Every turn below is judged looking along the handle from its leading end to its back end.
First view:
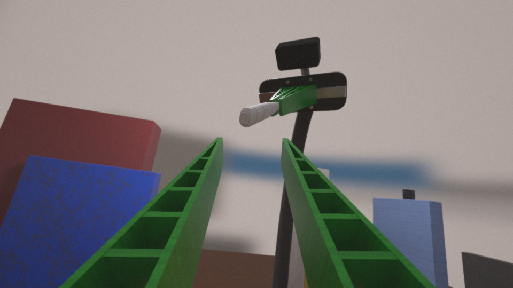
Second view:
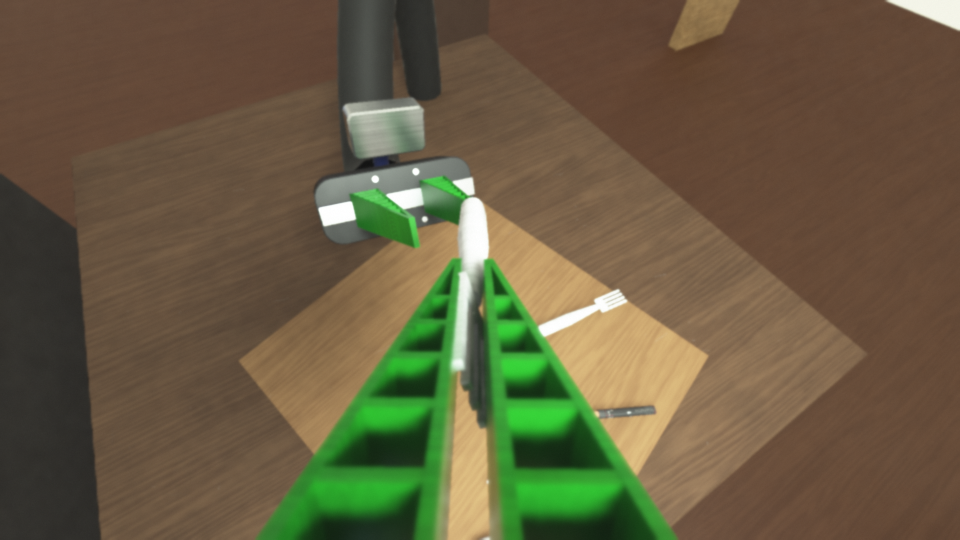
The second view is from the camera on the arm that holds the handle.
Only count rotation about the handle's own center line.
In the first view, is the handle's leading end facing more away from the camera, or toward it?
toward
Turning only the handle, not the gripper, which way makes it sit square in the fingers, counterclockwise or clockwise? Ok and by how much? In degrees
counterclockwise, 18°
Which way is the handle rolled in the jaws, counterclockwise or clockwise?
clockwise
